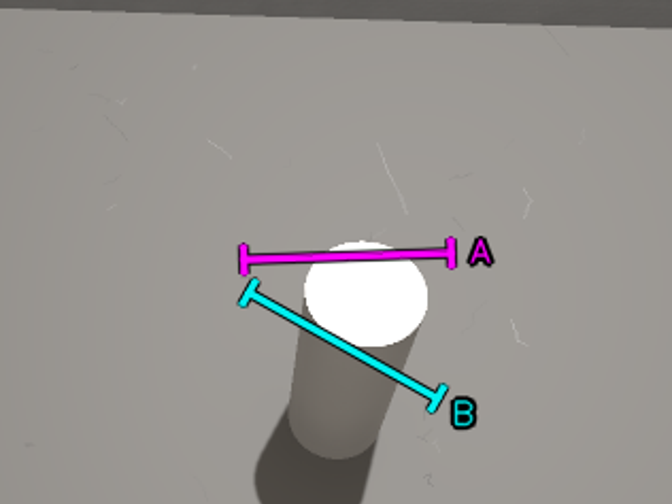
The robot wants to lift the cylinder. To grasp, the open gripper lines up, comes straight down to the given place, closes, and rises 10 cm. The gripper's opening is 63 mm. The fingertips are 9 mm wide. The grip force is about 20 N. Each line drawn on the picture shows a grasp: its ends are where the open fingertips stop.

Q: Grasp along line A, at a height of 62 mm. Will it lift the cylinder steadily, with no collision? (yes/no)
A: no
